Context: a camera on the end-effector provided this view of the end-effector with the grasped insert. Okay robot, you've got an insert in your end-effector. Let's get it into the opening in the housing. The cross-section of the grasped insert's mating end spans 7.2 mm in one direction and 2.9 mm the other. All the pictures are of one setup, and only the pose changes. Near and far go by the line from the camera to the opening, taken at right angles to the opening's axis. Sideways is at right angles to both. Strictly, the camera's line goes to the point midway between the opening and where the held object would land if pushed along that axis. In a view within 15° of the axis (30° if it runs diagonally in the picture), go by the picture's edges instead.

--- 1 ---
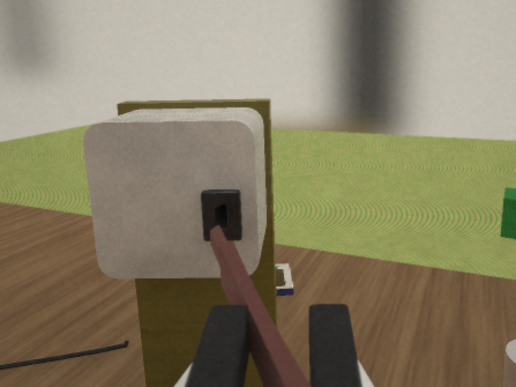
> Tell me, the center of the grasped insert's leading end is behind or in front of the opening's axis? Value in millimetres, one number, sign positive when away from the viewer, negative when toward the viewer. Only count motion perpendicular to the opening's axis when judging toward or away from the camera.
+1.9
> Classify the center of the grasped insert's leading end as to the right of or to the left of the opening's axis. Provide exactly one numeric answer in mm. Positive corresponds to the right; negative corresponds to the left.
+0.9
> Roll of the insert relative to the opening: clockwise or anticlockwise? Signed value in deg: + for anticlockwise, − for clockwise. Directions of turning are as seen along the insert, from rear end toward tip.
0.0
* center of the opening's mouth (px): [221, 217]

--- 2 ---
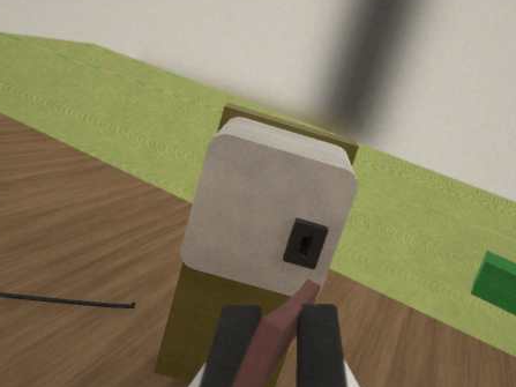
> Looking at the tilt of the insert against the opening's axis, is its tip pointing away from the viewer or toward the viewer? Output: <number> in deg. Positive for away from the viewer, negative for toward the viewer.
+24.6
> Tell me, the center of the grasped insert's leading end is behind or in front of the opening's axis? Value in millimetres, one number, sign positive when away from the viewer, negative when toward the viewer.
+3.4
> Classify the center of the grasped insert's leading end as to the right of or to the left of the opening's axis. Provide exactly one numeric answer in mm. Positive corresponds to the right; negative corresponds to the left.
+1.6
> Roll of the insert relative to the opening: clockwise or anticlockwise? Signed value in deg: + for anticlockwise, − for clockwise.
-5.0
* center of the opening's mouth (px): [305, 245]

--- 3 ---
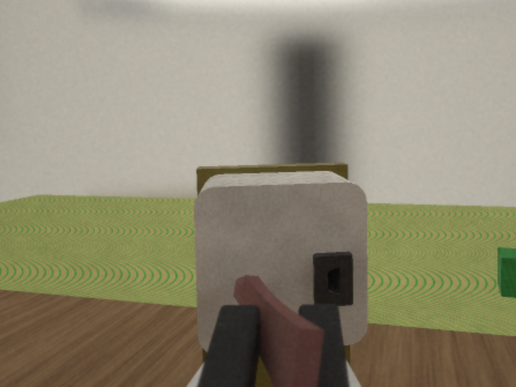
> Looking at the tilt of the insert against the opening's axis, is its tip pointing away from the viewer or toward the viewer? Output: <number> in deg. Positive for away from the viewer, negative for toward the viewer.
+8.3
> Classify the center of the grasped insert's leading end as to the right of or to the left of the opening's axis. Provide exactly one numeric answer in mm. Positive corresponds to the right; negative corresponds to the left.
-28.0
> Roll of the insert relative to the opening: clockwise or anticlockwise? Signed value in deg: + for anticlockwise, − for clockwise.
-11.7
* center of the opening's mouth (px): [334, 280]

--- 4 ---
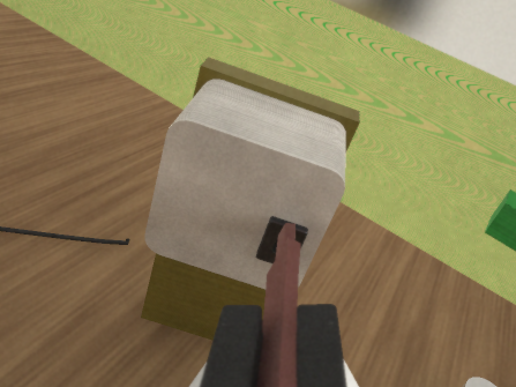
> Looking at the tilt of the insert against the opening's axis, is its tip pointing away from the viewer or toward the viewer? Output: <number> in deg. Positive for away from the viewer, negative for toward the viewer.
+15.5
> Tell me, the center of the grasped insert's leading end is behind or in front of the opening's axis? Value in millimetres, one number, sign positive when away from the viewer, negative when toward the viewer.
-7.3
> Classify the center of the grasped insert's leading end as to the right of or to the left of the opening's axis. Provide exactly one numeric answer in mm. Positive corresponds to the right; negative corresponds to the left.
+0.6
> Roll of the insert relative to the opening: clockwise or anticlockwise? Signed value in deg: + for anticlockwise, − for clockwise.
-8.9
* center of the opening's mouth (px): [280, 246]

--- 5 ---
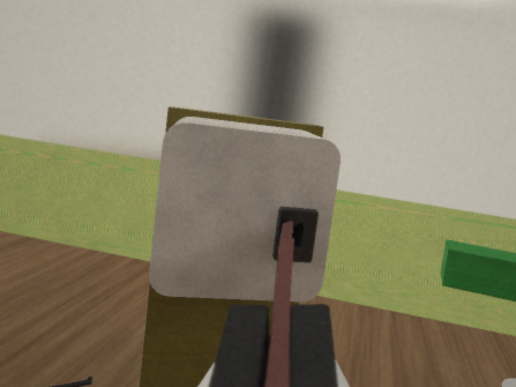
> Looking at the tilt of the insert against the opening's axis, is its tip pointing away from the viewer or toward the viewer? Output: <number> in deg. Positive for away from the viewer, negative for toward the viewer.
0.0
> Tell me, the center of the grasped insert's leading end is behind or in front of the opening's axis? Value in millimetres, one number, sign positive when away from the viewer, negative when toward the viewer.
-3.7
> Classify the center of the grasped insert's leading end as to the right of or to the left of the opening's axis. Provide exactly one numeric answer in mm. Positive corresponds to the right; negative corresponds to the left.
-1.8
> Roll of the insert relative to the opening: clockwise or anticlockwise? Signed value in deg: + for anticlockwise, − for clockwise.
+1.0
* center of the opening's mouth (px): [296, 236]

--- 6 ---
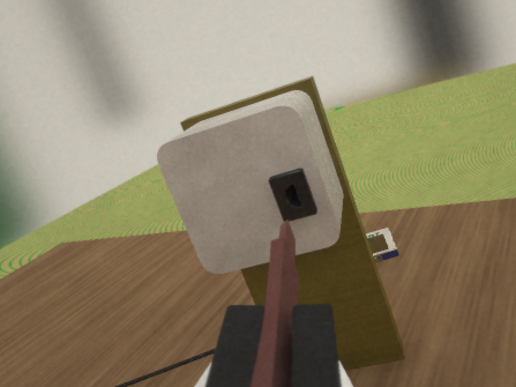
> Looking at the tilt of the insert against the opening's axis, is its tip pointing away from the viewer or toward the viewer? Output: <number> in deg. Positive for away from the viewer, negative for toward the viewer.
+4.4
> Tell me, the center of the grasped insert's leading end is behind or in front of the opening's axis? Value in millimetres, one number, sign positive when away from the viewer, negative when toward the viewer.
+3.1
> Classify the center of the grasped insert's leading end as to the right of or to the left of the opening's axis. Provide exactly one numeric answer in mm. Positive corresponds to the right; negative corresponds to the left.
+2.1
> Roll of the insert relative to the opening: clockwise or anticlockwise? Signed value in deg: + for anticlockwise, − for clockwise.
+0.1
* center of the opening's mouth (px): [292, 197]

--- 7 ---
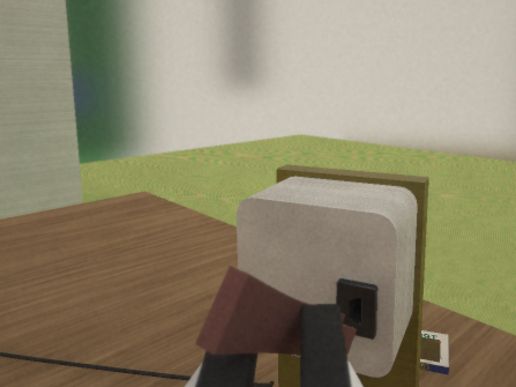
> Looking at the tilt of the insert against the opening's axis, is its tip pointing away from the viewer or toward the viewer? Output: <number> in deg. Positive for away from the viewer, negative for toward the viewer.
+30.5
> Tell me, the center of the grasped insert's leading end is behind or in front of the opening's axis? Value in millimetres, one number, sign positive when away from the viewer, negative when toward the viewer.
+4.0
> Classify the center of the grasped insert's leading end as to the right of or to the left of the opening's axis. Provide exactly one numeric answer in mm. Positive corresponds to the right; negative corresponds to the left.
+2.5
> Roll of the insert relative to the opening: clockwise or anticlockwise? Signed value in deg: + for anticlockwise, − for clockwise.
-10.1
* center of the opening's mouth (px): [354, 310]

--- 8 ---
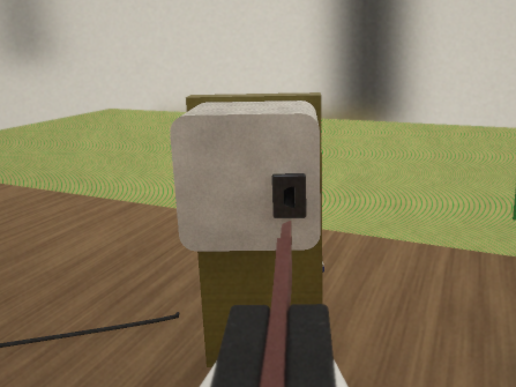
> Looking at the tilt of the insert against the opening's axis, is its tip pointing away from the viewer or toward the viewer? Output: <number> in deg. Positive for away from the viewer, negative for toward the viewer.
0.0
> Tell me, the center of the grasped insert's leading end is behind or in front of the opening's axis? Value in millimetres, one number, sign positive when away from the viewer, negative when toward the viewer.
0.0
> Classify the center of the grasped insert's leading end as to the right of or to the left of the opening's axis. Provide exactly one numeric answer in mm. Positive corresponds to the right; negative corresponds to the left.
0.0
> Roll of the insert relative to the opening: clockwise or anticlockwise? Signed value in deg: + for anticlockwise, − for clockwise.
0.0
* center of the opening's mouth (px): [289, 197]
